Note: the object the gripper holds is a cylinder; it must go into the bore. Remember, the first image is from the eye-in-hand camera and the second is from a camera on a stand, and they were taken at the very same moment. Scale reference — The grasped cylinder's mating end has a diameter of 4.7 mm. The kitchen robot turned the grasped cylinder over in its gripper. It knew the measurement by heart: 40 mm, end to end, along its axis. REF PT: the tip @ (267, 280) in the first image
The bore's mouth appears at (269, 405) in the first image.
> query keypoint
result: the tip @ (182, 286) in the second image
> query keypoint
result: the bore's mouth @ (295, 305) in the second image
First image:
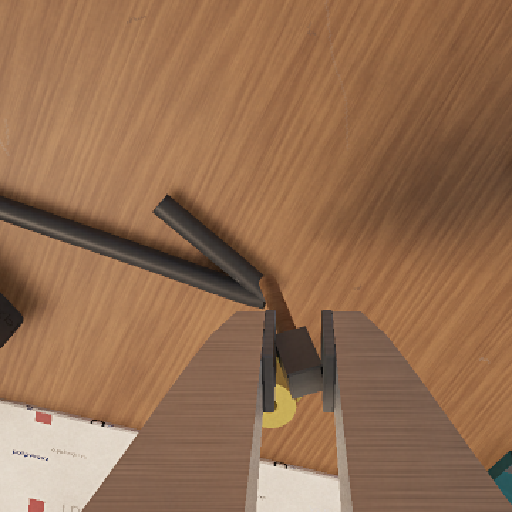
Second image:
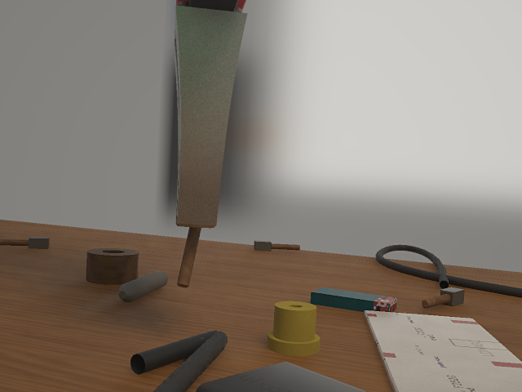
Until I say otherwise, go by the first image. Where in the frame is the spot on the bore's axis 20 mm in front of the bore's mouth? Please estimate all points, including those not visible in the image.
(261, 448)

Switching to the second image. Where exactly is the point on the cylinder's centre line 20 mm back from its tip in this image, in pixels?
(193, 235)

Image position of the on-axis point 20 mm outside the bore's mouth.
(298, 254)

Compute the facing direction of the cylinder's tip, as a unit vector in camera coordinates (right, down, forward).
[-0.18, 0.94, -0.30]

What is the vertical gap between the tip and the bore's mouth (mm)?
6 mm

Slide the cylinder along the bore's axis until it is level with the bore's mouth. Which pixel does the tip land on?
(181, 302)

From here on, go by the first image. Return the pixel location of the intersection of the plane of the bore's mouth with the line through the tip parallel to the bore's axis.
(269, 271)

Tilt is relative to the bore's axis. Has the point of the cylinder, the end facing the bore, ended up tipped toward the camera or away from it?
Toward the camera

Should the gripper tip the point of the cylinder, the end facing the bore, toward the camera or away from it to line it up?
Away from it

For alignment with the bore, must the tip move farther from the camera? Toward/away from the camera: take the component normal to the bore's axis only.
Yes

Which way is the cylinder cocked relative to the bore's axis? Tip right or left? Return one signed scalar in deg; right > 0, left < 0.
-20

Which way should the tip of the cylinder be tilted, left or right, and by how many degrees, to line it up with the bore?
Right, 20 degrees

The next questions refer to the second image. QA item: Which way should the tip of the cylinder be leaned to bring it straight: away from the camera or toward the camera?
The tip should be leaned 20° away from the camera.

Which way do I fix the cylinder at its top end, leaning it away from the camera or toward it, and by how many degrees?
Toward the camera, 20°
